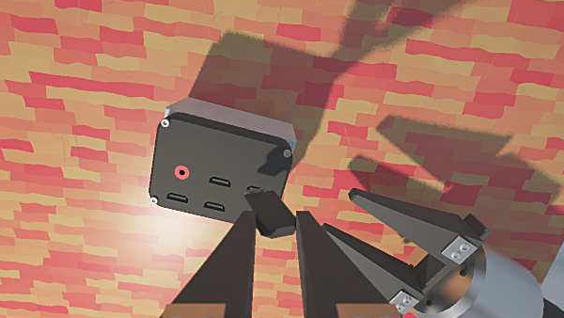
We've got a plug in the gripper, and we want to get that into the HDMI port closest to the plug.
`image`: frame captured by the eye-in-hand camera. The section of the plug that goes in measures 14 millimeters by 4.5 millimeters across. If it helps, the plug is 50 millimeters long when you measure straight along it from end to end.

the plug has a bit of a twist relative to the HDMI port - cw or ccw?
ccw

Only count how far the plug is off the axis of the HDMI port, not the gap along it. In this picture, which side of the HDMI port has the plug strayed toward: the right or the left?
It has strayed toward the left.

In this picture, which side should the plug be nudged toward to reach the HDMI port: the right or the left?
It should be nudged toward the right.

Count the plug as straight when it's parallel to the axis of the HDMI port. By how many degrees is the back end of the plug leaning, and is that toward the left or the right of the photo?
18°, toward the right.

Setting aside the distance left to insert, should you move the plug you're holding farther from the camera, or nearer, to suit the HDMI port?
Farther

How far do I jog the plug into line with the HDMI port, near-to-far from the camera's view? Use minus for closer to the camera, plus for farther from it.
+4.6 mm
